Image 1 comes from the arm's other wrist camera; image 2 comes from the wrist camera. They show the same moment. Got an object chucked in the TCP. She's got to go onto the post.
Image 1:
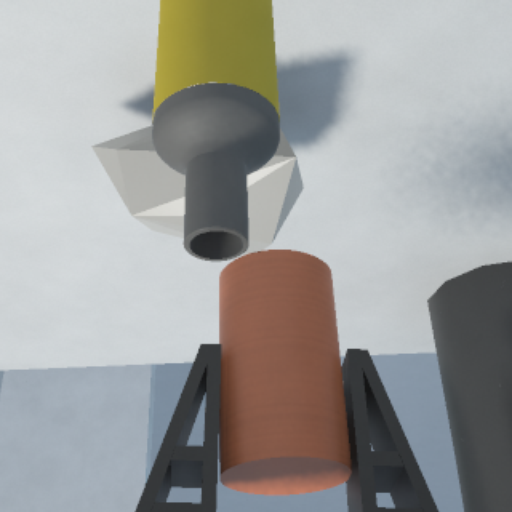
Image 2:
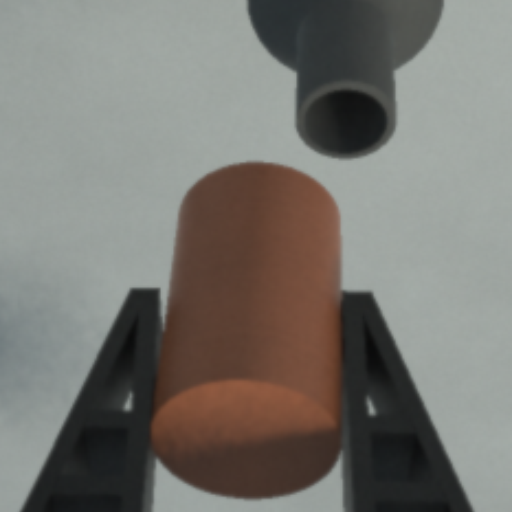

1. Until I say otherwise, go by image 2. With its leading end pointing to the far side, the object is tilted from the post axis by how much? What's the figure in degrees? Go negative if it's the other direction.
1
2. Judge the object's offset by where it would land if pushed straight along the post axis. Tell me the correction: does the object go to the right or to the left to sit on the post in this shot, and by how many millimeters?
To the right, 9.0 millimeters
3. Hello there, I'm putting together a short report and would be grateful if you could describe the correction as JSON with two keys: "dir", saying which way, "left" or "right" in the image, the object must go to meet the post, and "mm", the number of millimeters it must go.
{"dir": "right", "mm": 9.0}
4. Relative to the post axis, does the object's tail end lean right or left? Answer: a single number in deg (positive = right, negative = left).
0
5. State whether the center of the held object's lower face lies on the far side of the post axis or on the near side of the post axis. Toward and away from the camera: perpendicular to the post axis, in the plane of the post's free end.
Far side
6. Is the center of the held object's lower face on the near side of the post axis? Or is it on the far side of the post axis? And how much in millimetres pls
Far side, 6.3 mm
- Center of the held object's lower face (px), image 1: x=275, y=277
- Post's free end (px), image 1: x=216, y=245
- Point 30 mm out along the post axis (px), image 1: x=216, y=425
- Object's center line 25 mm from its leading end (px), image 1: x=284, y=442
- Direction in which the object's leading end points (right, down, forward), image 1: [-0.03, -0.78, 0.63]
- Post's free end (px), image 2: x=345, y=122
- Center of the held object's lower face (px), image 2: x=259, y=221
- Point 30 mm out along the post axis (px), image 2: x=347, y=328
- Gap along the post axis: 9.5 mm
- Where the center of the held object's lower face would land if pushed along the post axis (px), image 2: x=262, y=163
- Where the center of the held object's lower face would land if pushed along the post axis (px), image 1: x=272, y=225
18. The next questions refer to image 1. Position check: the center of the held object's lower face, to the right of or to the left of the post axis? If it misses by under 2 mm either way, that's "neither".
Right
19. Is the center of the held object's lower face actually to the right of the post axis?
Yes
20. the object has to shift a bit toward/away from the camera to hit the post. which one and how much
away, 5.8 mm
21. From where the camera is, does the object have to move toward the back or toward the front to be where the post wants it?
back
